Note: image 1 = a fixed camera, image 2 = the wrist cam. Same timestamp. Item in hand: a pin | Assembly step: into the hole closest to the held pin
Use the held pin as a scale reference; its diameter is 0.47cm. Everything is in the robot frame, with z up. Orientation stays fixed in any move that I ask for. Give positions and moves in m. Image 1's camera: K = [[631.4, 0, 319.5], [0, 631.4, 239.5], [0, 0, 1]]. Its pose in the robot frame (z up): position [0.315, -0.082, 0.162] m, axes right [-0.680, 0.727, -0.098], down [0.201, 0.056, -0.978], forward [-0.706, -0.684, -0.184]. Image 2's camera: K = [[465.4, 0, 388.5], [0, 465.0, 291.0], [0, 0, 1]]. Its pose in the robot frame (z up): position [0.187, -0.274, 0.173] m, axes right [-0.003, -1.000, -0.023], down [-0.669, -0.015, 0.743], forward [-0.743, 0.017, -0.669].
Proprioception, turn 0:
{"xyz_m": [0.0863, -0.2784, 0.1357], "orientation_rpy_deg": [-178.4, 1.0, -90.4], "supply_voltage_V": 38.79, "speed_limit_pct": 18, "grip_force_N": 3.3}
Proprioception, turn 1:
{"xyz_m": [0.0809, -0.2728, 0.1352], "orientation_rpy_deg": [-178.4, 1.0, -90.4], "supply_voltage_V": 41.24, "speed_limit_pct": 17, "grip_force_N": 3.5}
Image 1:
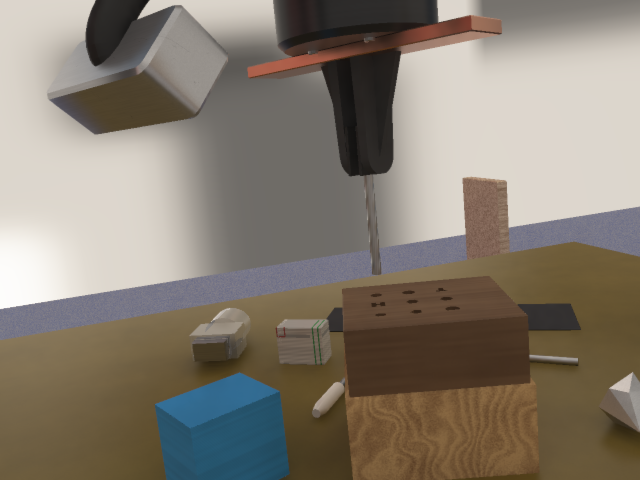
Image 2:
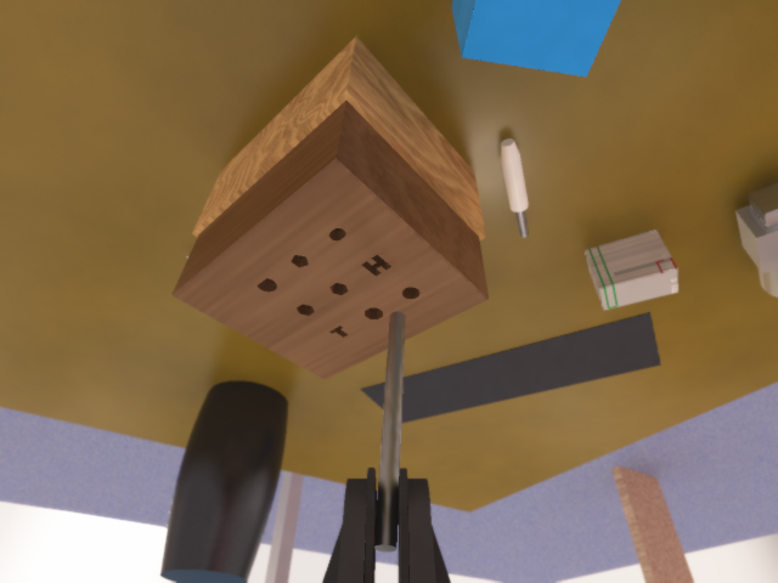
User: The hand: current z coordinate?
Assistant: 0.1352 m
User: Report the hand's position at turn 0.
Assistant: [0.0863, -0.2784, 0.1357]
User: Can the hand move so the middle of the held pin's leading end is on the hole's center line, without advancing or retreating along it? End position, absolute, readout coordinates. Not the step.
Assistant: [0.0777, -0.2770, 0.1352]
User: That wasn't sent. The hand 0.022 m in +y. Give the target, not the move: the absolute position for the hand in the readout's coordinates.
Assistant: [0.0809, -0.2508, 0.1352]
